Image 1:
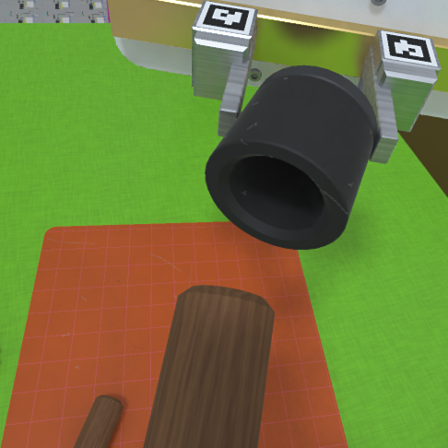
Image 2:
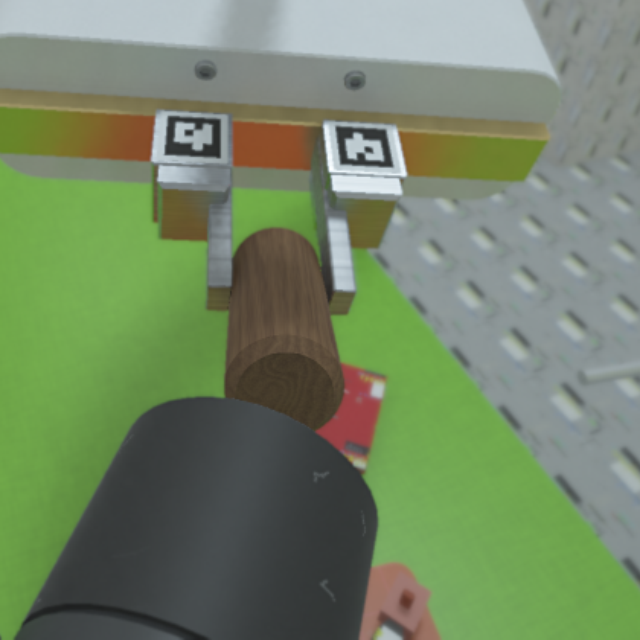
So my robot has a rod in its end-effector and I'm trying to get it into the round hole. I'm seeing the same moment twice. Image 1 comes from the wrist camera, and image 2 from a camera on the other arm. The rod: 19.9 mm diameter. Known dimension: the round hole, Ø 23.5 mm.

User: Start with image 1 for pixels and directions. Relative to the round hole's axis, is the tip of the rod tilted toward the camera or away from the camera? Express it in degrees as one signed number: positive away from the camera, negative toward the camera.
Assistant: -14

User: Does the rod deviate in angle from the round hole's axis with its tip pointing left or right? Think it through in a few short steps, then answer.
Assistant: Tip at (228, 295)
20 mm back along its center line: (208, 405)
If it were straight, that would be at (179, 391)
The difference has a component of 33.2 px right
At about 5.62 px/mm, that's 33.2 / 5.62 = 5.9 mm
Its rear end leans asin(5.9 / 20) = 17° that way, so its tip points left
Final answer: Left

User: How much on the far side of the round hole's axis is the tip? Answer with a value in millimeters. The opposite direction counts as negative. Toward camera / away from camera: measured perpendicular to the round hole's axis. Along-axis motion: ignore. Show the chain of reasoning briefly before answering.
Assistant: Image 1: tip at (228, 295), round hole at (272, 200)
Image 2: tip at (284, 395), round hole at (246, 490)
Let g be the gap along the axis, d the offset away from image 1's camera, and s the offset to the right in image 1
s ≈ 0.8 mm
In image 1 it looks 21.3 mm out along the axis: 0.79 g + 0.62 d = 21.3
In image 2 it looks 15.3 mm out along the axis: 0.84 g - 0.53 d - 0.14 s = 15.3
Solving: g = 22.2 mm, d = 6.1 mm
Final answer: 6.1
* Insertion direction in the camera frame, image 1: [0.39, -0.66, 0.65]
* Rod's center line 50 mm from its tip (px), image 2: (275, 265)
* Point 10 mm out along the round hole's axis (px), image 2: (267, 430)
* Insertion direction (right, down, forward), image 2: [-0.29, 0.50, -0.82]
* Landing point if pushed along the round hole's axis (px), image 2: (242, 518)
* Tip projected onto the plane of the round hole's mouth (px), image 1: (268, 216)
